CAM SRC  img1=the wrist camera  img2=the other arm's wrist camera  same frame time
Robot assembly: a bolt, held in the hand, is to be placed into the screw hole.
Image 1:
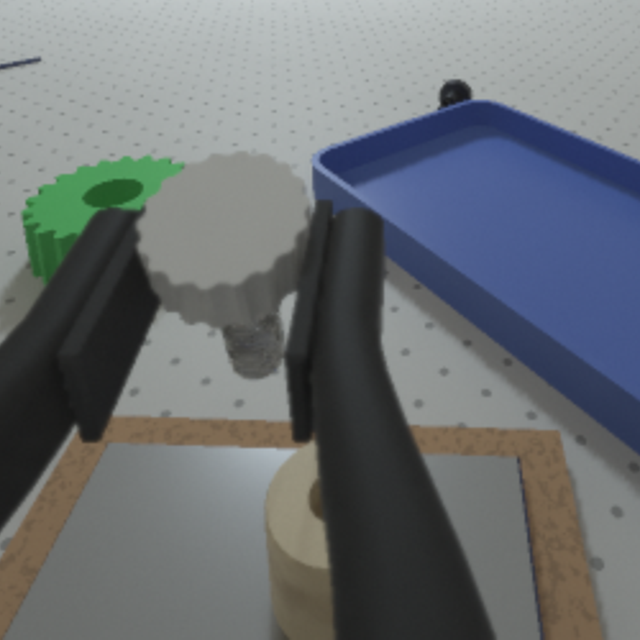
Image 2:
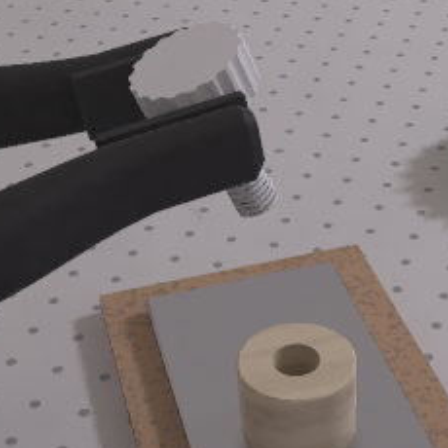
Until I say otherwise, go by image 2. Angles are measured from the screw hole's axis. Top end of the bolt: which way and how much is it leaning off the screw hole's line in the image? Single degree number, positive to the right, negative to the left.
-19°
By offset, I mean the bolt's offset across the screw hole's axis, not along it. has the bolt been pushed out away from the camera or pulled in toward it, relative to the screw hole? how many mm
pushed out away from the camera, 8.7 mm
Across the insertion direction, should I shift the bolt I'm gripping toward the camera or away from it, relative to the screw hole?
I should shift it toward the camera.
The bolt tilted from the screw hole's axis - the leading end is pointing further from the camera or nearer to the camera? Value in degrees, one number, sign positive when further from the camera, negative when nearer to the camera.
6
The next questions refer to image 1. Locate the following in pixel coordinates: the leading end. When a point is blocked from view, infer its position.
(258, 353)
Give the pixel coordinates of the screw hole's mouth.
(337, 495)
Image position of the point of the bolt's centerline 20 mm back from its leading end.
(238, 267)
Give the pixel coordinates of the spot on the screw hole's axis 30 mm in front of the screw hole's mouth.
(331, 335)
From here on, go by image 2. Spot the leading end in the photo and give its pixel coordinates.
(257, 202)
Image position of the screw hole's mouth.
(296, 359)
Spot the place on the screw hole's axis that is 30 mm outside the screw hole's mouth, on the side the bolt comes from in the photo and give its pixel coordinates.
(291, 226)
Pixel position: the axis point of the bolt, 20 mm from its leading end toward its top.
(211, 112)
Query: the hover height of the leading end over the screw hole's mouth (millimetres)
29.4
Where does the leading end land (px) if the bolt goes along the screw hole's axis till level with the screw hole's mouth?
(265, 331)
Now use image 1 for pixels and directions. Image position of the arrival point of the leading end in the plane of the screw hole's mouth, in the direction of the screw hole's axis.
(270, 512)
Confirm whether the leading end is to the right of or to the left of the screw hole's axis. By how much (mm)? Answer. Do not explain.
10.3 mm left
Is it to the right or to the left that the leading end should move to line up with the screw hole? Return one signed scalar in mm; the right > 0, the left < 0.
10.3
